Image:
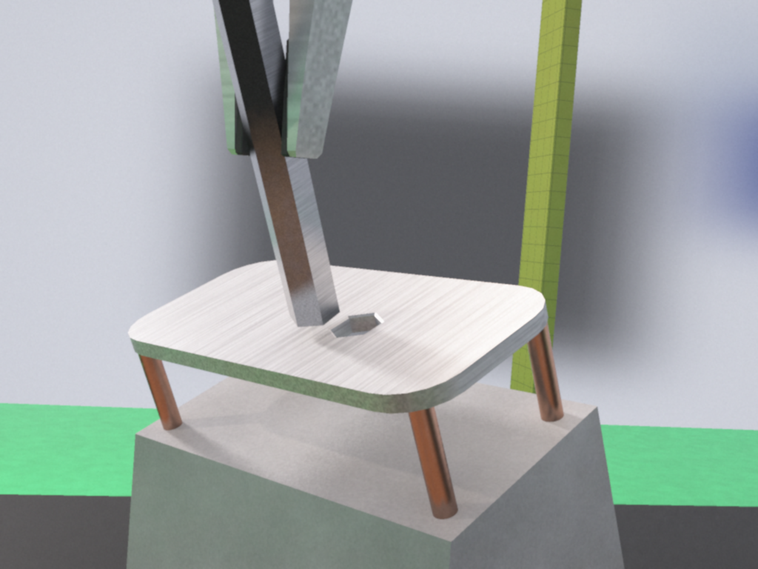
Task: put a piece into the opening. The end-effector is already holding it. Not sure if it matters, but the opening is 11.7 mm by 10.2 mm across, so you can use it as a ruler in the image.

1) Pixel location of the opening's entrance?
(355, 324)

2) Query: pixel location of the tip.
(314, 313)

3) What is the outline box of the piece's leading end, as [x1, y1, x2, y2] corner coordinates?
[290, 301, 338, 326]

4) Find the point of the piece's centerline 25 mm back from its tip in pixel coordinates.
(291, 211)

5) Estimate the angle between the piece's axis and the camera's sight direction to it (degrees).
59

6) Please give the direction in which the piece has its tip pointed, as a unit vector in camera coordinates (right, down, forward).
[0.16, 0.85, 0.50]

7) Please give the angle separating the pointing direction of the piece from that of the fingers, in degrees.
28

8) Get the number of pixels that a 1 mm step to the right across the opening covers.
4.7

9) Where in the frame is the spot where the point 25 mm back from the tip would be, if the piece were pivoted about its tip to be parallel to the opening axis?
(285, 205)

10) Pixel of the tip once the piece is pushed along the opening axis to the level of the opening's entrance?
(318, 326)

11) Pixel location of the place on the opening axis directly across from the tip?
(352, 312)

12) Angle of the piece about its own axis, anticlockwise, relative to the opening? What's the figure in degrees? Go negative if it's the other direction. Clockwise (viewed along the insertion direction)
3

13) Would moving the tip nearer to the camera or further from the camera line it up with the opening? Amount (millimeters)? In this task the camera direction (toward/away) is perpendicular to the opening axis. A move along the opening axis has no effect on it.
4.9 mm nearer

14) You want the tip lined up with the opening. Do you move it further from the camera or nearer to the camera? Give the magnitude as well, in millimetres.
4.9 mm nearer

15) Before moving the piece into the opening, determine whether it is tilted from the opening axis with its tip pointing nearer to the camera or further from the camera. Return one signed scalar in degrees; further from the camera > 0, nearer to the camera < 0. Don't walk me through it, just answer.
10

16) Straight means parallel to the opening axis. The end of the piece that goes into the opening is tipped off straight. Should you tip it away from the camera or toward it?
toward

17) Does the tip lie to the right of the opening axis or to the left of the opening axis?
left

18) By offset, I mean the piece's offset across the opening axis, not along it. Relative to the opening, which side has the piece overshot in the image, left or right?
Left
